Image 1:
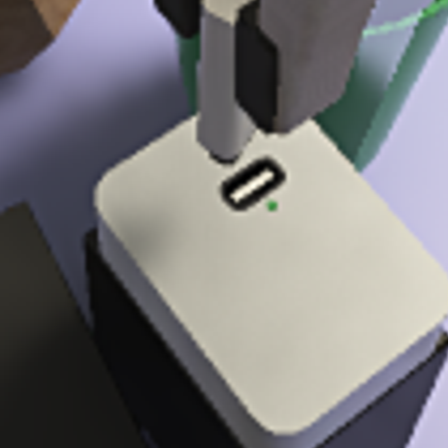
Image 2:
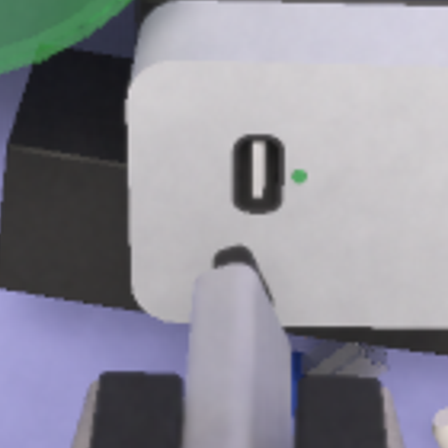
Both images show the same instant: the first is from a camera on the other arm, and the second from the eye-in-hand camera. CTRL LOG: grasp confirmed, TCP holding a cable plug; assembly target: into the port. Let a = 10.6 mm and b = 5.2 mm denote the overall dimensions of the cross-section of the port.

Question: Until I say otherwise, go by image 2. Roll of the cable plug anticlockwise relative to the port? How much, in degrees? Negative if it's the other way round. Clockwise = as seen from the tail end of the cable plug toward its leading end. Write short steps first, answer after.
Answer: Across its leading end, its midline runs from (225, 283) to (261, 272)
Matched to the port, that would run from (223, 277) to (263, 278)
So it's rolled about 22° anticlockwise
So: 22
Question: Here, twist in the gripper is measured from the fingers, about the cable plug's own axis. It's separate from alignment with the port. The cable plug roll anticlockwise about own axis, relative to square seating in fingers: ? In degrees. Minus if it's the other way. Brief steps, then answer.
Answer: Across its leading end, its midline runs from (225, 283) to (261, 272)
Square in the fingers, that would run from (223, 277) to (263, 278)
So it's rolled about 22° anticlockwise
So: 22
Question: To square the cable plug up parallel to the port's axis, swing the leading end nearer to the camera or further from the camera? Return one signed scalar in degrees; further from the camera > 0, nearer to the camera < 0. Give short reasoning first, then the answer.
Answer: If it were straight, the cable plug would be seen about 36° from end-on
It's seen about 36° from end-on
Its tail end leans 36 - 36 = 0°
So: 0
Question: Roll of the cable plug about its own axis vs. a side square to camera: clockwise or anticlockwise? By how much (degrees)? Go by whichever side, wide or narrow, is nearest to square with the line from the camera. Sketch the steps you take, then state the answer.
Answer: Across its leading end, its midline runs from (225, 283) to (261, 272)
Square to the camera, that would run from (223, 277) to (263, 278)
So it's rolled about 22° anticlockwise
So: anticlockwise, 22°
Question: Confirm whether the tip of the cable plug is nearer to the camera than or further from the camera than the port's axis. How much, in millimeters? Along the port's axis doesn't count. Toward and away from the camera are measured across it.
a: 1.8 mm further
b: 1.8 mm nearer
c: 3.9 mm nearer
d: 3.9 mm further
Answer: d
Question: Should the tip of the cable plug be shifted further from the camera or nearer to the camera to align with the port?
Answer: nearer
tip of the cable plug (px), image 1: (234, 140)
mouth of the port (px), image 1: (252, 183)
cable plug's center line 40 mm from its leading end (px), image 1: (245, 5)
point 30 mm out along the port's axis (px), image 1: (262, 97)
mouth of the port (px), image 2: (258, 174)
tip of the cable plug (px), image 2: (243, 278)
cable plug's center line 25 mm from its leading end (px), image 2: (239, 415)
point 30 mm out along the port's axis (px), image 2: (256, 315)
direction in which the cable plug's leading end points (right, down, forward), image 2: [0.01, -0.44, 0.90]
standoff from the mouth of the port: 17.8 mm
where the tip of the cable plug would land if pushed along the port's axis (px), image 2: (245, 199)
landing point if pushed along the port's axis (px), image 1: (230, 188)
